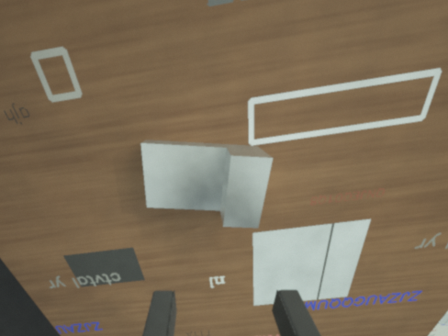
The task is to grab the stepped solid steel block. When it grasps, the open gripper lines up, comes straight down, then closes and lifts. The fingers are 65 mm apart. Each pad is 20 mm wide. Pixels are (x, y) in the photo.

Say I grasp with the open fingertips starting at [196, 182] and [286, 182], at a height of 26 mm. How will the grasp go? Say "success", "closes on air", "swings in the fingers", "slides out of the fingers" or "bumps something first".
success
